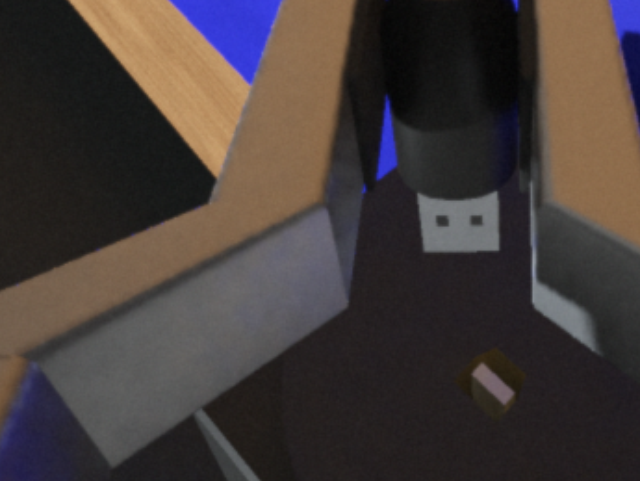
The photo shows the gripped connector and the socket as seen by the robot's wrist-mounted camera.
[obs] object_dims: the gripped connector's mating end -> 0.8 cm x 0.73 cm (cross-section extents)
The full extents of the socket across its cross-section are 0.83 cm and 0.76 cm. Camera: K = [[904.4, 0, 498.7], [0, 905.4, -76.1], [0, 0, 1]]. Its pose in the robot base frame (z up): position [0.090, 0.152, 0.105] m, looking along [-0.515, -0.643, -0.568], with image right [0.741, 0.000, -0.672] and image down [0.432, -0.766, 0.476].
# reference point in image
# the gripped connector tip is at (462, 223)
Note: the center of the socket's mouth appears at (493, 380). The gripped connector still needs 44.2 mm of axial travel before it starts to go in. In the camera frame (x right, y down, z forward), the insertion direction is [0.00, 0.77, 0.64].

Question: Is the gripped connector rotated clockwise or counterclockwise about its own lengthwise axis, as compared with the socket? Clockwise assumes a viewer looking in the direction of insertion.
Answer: counterclockwise
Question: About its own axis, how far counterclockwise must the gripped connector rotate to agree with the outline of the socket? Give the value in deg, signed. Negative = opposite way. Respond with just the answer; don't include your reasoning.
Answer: -42.2
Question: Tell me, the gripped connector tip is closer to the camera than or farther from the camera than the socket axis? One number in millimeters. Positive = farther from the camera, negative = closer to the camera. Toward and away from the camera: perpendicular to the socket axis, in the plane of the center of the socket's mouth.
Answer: -1.9
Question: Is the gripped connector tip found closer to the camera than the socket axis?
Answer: yes
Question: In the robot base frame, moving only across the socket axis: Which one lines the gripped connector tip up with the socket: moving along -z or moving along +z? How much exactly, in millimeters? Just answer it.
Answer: -z, 3.6 mm
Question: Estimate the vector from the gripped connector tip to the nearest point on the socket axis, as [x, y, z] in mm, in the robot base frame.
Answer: [0.9, 0.0, -3.6]
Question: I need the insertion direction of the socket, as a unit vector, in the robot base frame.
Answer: [0.00, -1.00, 0.00]
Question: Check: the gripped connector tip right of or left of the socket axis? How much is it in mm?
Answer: left, 3.2 mm
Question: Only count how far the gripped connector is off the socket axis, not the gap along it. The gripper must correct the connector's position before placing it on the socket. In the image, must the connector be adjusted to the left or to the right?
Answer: To the right
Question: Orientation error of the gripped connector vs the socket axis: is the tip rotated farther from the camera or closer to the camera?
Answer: closer
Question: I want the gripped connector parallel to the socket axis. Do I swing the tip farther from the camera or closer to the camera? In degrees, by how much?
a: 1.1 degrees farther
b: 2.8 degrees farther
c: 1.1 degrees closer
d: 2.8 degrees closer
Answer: b
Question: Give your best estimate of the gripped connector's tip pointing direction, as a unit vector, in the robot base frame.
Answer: [0.04, -1.00, 0.02]
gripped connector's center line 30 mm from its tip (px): (449, 24)
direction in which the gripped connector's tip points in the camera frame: [0.02, 0.80, 0.61]
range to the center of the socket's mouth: 14.5 cm
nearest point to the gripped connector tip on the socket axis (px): (491, 206)
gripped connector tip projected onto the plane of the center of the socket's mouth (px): (470, 396)
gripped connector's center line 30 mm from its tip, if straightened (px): (454, 35)
